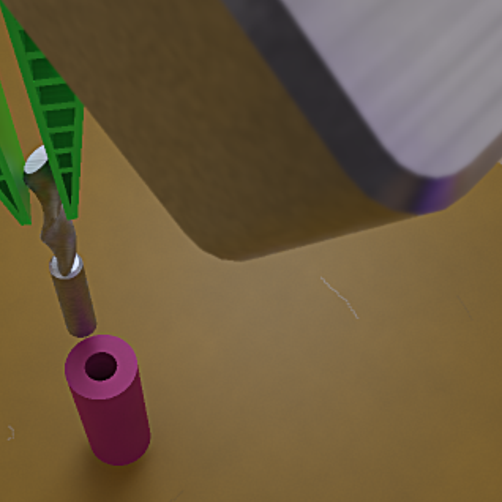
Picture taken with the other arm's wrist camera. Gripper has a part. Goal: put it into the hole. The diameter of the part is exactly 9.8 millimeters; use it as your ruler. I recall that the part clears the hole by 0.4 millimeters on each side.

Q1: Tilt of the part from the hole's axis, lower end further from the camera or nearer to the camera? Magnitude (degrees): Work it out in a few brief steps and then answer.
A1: If it were straight, the part would be seen about 31° from end-on
It's seen about 31° from end-on
Its top leans 31 - 31 = 0°
So: 0°

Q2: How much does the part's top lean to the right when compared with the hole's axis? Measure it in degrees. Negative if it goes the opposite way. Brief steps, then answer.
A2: Lower end at [82, 325]
50 mm back along its center line: [58, 235]
If it were straight, that would be at [56, 235]
The difference has a component of 1.9 px to the right
At about 3.68 px/mm, that's 1.9 / 3.68 = 0.5 mm
Its top leans asin(0.5 / 50) = 1° that way, so its lower end points to the left
So: +1

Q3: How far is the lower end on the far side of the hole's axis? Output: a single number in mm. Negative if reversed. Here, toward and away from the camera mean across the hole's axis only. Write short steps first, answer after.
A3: Lower end at [82, 325], hole at [100, 366]
Gap along the axis ≈ 4.8 mm
Pushed straight in, it lands at [84, 333]
Its miss has a component of 36.6 px further from the camera
Scale that way ≈ 2.68 px/mm
Offset = 36.6 / 2.68 = 13.7 mm
So: +13.7

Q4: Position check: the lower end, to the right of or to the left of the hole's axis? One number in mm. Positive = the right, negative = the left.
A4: -2.4

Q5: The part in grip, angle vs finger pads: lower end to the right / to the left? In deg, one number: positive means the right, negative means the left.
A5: -1

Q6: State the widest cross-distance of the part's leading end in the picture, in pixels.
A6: 24 px

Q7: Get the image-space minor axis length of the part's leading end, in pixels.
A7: 21 px

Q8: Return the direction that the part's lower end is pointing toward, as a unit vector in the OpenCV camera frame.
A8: [0.01, 0.48, 0.88]

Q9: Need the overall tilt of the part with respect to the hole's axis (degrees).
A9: 1°
